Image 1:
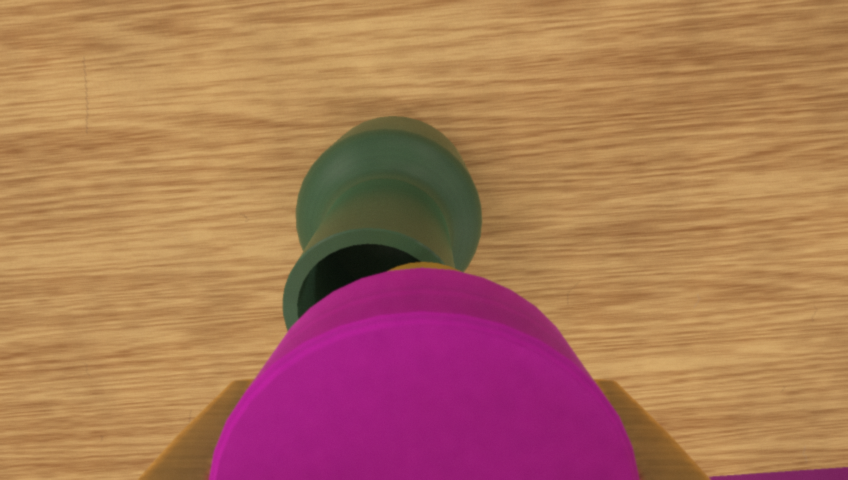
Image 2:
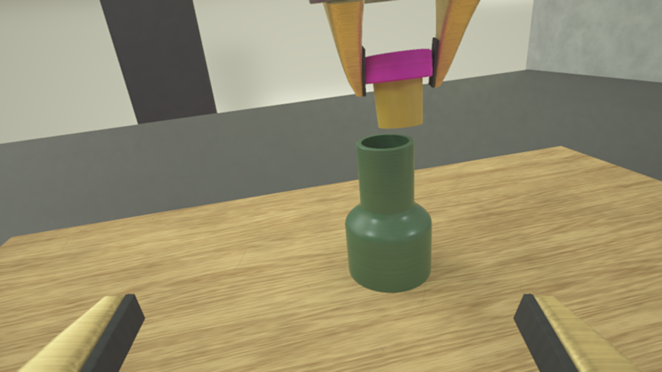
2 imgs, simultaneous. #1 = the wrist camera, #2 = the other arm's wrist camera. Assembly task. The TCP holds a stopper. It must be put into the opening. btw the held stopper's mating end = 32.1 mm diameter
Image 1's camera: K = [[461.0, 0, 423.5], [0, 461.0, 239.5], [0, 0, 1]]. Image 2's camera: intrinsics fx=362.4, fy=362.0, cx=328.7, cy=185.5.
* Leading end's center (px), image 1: (424, 333)
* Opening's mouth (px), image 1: (372, 313)
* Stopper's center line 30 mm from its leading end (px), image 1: (424, 424)
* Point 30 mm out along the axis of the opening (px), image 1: (354, 406)
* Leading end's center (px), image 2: (400, 125)
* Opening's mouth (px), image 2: (384, 141)
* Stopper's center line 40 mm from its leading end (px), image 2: (396, 63)
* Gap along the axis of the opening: 9.9 mm
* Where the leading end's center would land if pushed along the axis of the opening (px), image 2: (400, 138)
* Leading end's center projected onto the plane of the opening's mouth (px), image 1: (423, 309)
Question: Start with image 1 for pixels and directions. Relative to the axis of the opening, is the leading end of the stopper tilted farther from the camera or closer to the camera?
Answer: Farther
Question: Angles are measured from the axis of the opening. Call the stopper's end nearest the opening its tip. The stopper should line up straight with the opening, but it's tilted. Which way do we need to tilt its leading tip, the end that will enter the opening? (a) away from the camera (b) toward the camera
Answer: b
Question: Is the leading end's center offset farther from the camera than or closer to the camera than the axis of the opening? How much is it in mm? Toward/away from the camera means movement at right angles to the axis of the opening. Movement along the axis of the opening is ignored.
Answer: Closer, 2.0 mm
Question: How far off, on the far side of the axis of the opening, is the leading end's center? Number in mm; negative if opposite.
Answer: -2.0
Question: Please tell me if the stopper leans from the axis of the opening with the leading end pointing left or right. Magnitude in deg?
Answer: Right, 1°
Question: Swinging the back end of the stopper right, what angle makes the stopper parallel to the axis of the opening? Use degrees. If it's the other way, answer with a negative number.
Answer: +1
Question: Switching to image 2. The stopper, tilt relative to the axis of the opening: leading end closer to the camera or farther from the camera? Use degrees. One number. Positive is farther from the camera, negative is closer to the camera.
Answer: -7
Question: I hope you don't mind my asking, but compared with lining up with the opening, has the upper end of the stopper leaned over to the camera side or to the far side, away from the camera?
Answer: Far side
